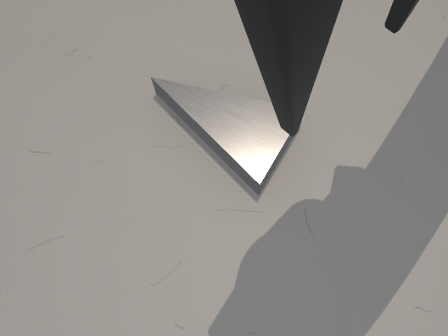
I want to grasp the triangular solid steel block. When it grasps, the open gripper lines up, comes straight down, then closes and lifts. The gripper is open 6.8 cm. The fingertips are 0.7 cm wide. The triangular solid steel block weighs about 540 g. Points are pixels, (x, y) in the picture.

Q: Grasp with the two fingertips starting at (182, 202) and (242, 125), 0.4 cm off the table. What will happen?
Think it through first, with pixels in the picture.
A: Way in: a finger hits the triangular solid steel block at (245, 115).
Answer: A finger hits the triangular solid steel block on the way in.
